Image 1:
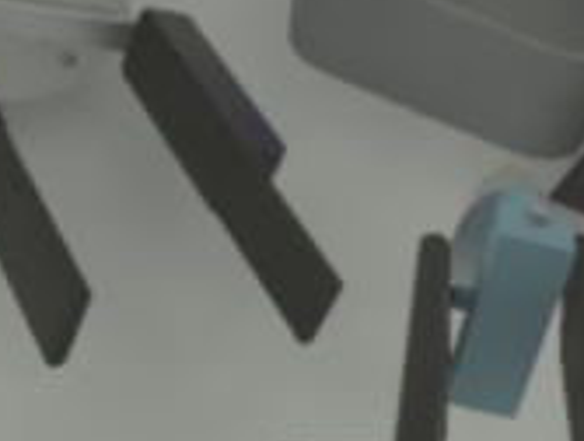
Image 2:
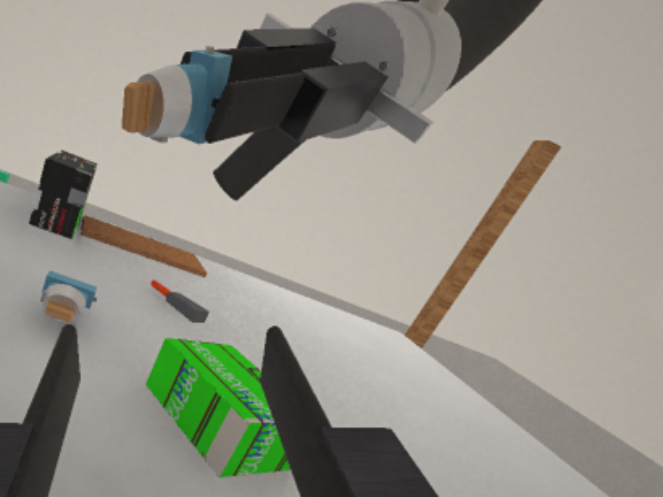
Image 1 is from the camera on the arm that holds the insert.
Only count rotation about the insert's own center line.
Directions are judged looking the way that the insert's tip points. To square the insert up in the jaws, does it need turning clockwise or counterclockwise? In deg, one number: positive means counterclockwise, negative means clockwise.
15
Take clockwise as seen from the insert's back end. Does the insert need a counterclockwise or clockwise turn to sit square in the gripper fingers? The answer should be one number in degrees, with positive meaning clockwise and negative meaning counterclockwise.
-15
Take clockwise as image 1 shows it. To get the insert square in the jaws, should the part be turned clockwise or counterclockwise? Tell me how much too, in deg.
Counterclockwise, 15 deg
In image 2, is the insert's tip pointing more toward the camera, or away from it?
Toward
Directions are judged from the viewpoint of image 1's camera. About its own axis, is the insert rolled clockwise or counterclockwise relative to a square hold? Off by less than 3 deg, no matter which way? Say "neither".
Clockwise
